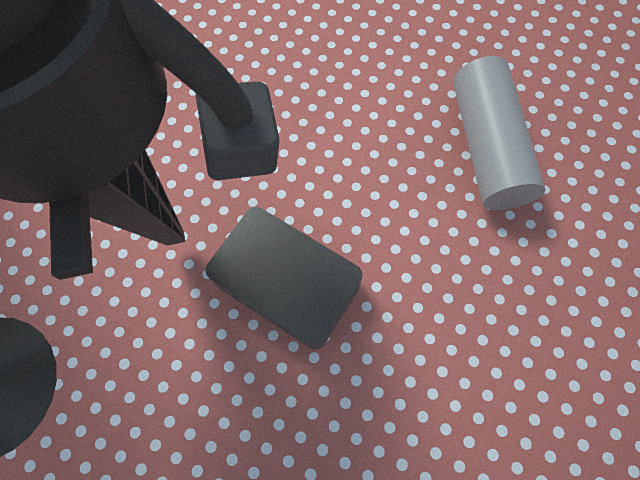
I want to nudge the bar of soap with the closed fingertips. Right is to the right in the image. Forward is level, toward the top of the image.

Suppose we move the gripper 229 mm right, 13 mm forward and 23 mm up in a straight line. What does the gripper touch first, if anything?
The bar of soap
